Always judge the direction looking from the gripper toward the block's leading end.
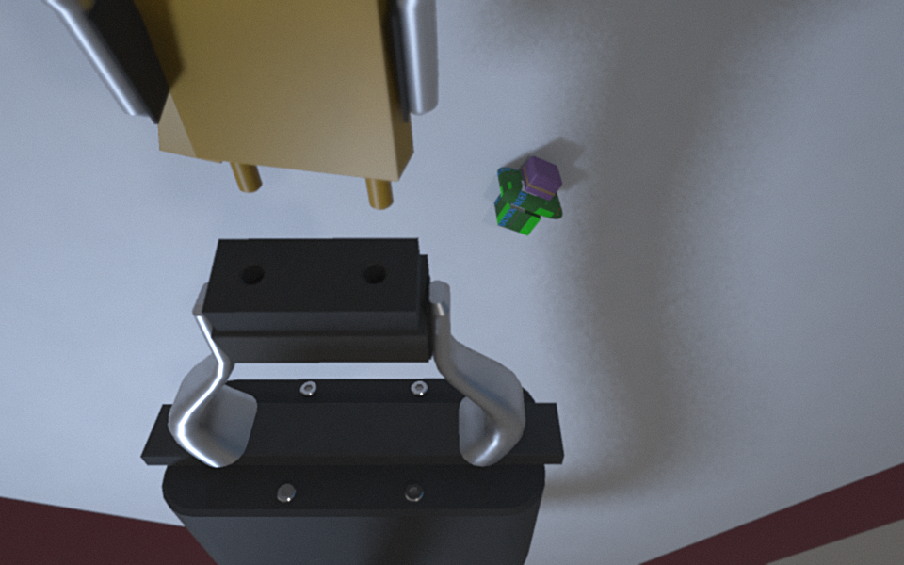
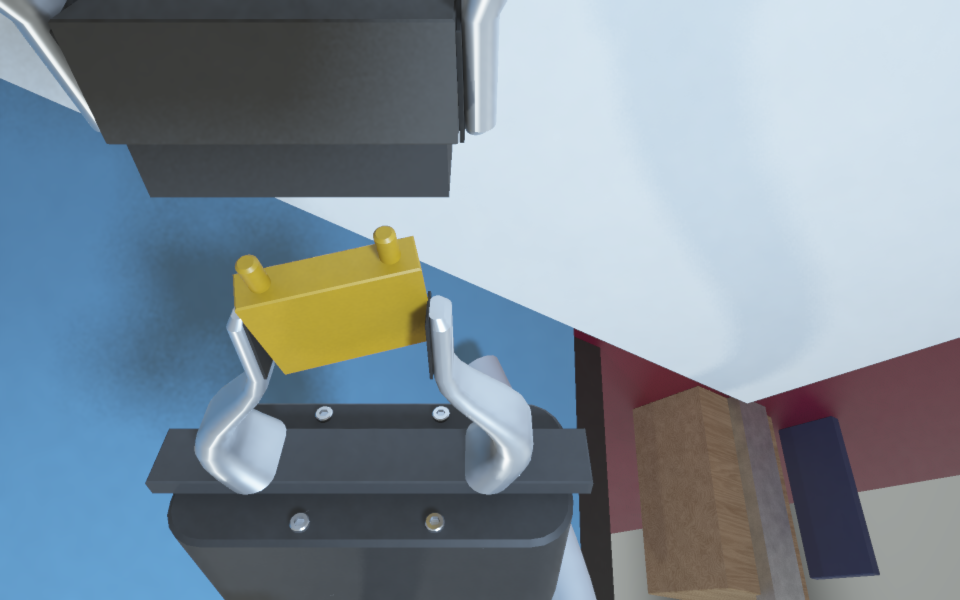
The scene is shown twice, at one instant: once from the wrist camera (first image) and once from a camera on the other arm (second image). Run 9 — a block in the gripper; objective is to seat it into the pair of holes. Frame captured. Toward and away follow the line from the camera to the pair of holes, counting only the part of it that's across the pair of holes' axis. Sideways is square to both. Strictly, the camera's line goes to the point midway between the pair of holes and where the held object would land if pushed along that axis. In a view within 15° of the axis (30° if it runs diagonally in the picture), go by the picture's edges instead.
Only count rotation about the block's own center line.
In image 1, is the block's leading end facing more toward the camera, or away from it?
away
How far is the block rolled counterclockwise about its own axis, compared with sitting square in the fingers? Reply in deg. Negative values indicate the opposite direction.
-14
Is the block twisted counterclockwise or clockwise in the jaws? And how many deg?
14 degrees clockwise
